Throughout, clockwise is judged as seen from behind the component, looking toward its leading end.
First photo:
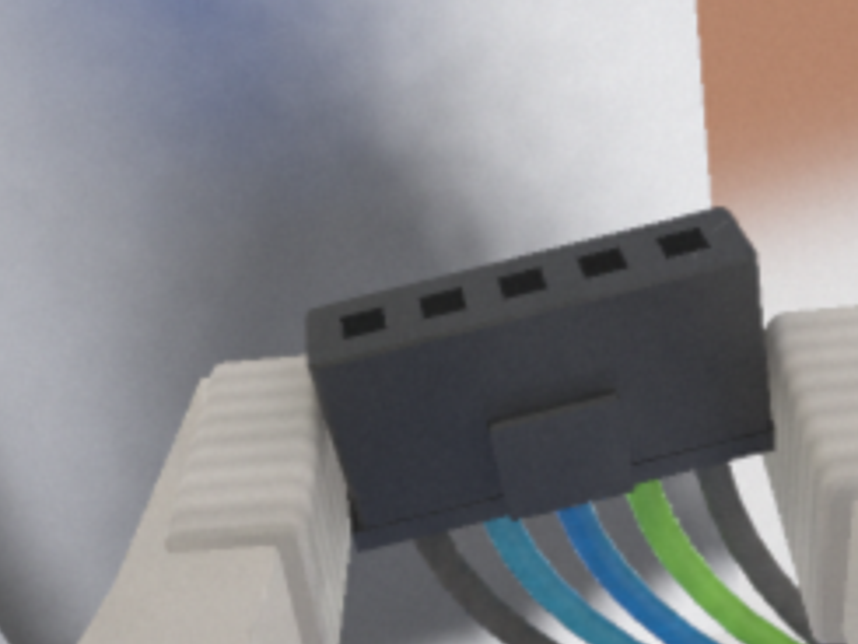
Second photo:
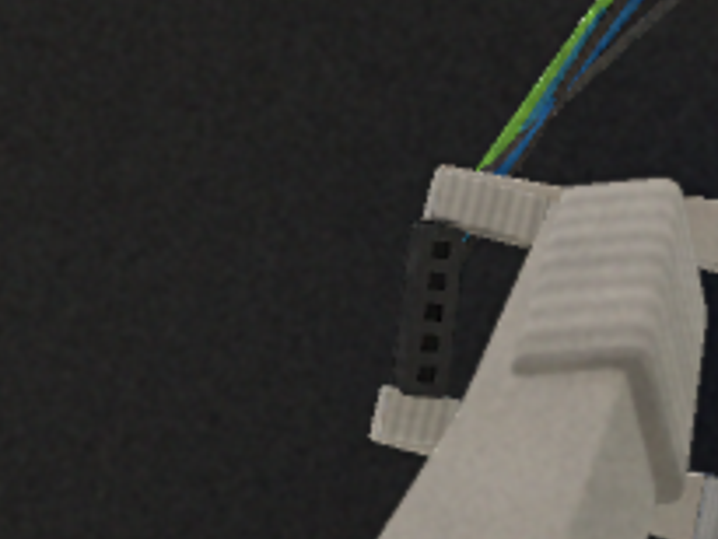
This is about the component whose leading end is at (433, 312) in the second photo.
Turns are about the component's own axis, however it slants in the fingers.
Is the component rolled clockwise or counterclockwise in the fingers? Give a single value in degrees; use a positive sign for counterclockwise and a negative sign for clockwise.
-8
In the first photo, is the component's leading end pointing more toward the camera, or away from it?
Toward
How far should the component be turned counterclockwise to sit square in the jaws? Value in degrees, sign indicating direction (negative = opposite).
+8
